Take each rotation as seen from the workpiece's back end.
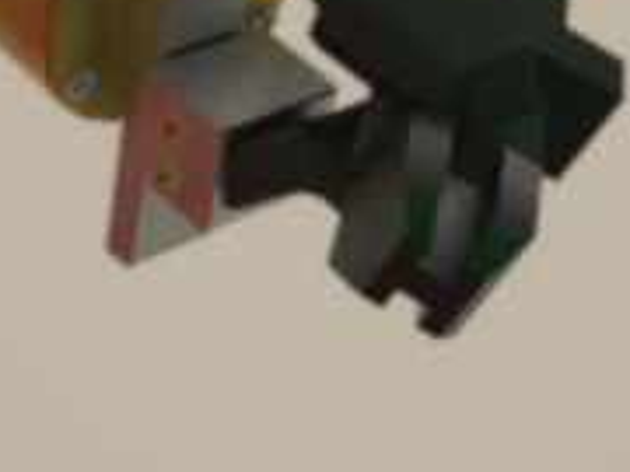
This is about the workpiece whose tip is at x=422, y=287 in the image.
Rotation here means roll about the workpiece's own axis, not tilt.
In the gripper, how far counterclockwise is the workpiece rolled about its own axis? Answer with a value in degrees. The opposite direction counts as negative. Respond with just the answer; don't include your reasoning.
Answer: 20
